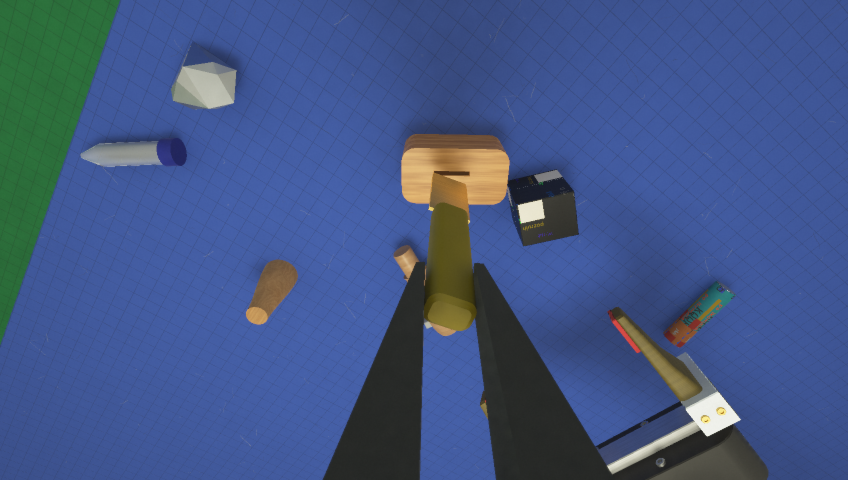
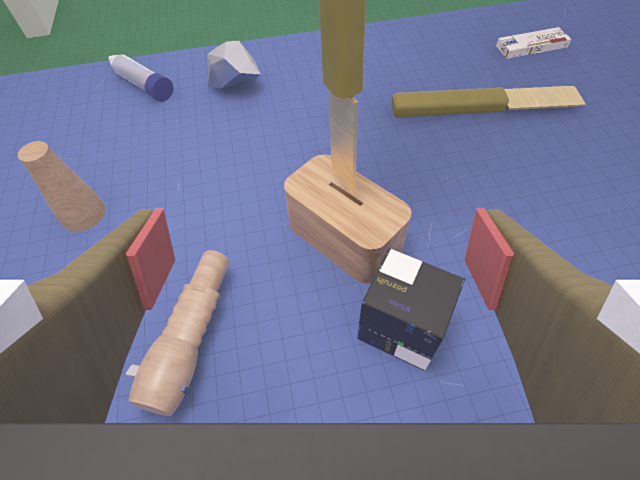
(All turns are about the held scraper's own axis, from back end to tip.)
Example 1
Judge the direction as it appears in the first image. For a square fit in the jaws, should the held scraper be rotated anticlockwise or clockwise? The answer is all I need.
anticlockwise
